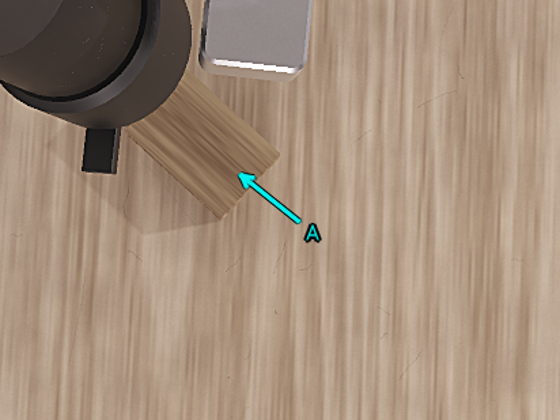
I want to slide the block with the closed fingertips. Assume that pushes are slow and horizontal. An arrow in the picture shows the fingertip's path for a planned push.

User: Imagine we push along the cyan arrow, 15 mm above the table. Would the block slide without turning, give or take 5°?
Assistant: Yes.
